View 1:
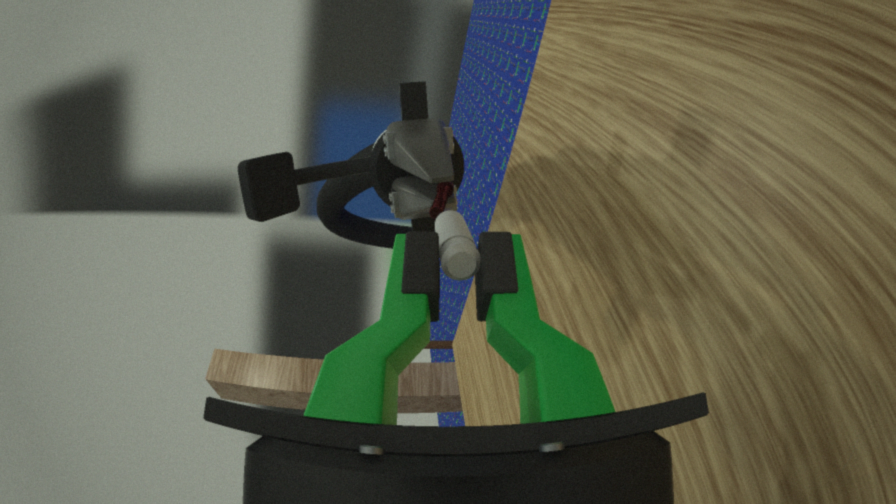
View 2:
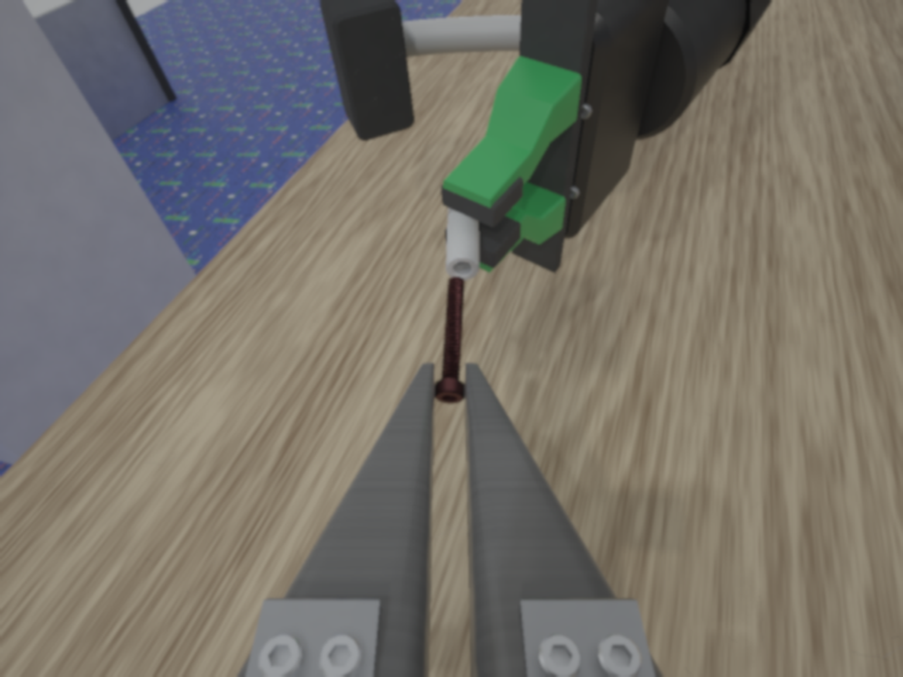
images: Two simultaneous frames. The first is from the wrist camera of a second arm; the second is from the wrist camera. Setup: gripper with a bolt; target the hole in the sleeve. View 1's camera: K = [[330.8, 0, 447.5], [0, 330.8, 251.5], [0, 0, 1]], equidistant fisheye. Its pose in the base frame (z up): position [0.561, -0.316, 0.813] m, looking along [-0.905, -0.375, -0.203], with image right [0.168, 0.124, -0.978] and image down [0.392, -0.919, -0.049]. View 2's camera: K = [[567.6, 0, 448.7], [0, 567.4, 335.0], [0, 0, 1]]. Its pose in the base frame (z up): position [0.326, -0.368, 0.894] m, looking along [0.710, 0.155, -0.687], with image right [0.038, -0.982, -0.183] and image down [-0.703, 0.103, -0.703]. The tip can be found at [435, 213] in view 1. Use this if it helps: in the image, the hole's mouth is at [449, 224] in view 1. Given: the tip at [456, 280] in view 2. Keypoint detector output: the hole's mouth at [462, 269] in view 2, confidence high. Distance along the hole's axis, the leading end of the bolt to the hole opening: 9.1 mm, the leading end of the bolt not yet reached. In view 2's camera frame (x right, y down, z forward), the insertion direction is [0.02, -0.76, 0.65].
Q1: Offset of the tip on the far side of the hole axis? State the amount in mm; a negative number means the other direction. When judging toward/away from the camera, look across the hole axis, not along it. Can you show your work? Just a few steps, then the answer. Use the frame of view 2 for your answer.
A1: View 2: tip at [456, 280], hole at [462, 269]
View 1: tip at [435, 213], hole at [449, 224]
Let g be the gap along the axis, d the offset away from view 2's camera, and s the offset to the right in view 2
s ≈ -1.7 mm
In view 2 it looks 3.2 mm out along the axis: 0.68 g + 0.73 d + 0.01 s = 3.2
In view 1 it looks -3.5 mm across the axis (right is positive): 0.98 d - 0.22 s = -3.5
Solving: g = 9.0 mm, d = -4.0 mm
Answer: -4.0

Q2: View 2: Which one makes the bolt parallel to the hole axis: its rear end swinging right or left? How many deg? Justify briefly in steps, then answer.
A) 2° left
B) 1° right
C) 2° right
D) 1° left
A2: Tip at [456, 280]
30 mm back along its center line: [450, 376]
If it were straight, that would be at [454, 364]
The difference has a component of 3.9 px left
At about 3.97 px/mm, that's 3.9 / 3.97 = 1.0 mm
Its rear end leans asin(1.0 / 30) = 2° that way, so its tip points right
Answer: C

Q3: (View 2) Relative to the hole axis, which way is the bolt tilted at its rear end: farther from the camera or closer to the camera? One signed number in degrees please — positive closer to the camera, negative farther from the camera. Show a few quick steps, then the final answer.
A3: Tip at [456, 280]
30 mm back along its center line: [450, 376]
If it were straight, that would be at [454, 364]
The difference has a component of 12.7 px farther from the camera
At about 2.4 px/mm, that's 12.7 / 2.4 = 5.3 mm
Its rear end leans asin(5.3 / 30) = 10° that way, so its tip points closer to the camera
Answer: -10
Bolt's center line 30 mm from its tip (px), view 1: [444, 191]
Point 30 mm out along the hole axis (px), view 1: [443, 202]
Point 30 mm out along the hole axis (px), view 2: [461, 346]
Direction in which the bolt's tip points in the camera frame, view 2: [0.06, -0.86, 0.51]
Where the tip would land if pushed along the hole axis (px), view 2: [456, 259]
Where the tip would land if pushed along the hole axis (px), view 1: [437, 220]

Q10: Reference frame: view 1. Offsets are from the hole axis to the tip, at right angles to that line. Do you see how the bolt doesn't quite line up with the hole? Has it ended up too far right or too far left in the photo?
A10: It's ended up too far left.
